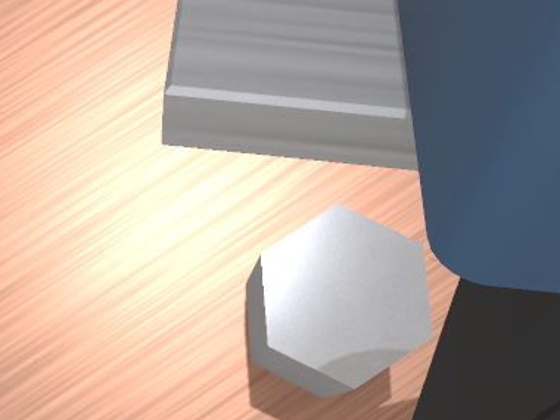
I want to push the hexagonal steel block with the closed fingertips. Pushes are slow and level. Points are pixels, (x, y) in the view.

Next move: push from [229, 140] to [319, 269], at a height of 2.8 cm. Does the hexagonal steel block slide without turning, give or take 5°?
Yes
